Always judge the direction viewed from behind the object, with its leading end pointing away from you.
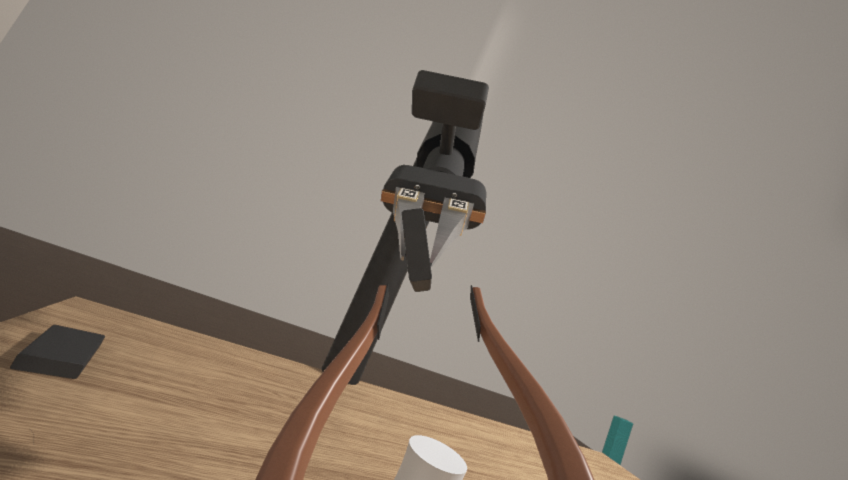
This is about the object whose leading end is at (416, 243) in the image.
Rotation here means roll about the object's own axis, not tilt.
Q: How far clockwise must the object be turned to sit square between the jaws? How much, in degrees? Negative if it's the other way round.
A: -20

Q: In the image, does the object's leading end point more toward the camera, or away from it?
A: toward

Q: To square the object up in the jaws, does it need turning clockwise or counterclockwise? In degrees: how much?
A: counterclockwise, 20 deg
